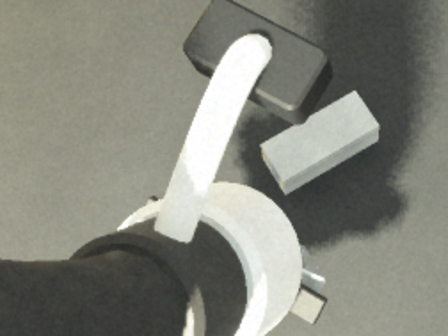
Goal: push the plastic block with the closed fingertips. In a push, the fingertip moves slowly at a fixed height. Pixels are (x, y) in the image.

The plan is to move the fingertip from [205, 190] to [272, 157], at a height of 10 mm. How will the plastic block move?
It slides along with almost no turn.
